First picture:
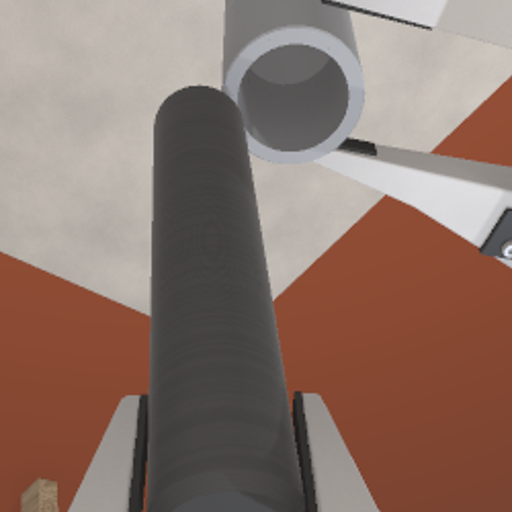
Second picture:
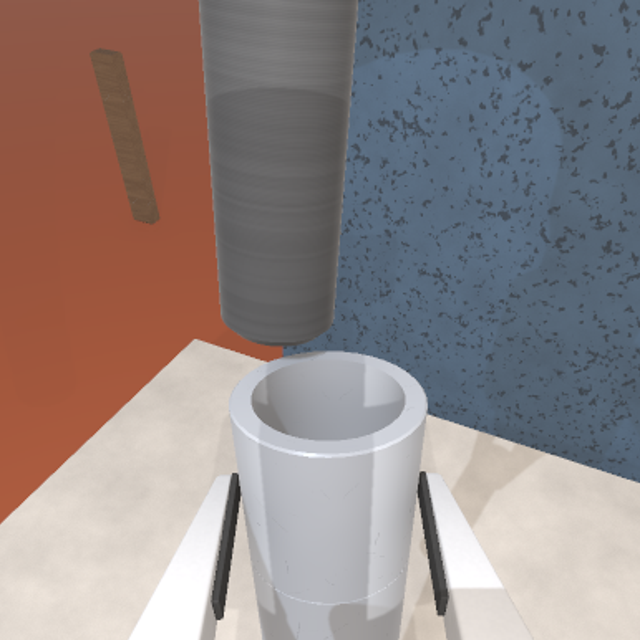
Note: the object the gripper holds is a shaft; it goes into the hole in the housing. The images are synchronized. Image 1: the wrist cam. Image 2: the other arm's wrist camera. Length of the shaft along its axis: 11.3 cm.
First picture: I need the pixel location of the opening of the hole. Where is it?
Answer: (292, 101)
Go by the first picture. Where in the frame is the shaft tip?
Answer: (199, 127)
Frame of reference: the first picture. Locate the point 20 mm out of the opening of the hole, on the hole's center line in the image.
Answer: (296, 147)
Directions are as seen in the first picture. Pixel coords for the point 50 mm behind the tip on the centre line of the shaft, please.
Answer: (207, 251)
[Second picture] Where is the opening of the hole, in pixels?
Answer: (328, 396)
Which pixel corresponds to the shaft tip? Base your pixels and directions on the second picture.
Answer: (277, 323)
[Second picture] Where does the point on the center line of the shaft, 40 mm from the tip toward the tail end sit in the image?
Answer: (278, 71)
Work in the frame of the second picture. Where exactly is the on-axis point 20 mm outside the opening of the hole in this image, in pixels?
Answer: (327, 280)
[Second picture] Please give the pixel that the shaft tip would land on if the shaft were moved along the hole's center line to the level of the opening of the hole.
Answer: (279, 342)
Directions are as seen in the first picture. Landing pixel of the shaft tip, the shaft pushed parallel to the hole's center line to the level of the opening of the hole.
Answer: (199, 118)
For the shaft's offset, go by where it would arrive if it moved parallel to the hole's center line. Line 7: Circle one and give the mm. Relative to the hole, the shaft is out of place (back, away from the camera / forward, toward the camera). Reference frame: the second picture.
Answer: Back, away from the camera, 21.1 mm
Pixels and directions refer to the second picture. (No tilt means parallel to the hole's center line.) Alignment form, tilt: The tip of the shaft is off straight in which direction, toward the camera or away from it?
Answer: The tip is off straight by 3.7° away from the camera.
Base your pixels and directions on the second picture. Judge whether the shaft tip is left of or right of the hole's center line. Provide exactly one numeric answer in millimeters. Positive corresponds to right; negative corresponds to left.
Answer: -8.7
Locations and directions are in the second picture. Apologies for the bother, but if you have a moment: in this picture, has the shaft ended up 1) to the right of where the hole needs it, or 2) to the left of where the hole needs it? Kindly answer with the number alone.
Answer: 2
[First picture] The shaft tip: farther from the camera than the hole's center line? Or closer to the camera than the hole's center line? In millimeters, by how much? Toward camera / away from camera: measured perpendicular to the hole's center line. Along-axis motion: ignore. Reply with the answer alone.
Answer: farther, 4.3 mm
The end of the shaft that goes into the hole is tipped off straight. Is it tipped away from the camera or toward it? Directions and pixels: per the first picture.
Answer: away
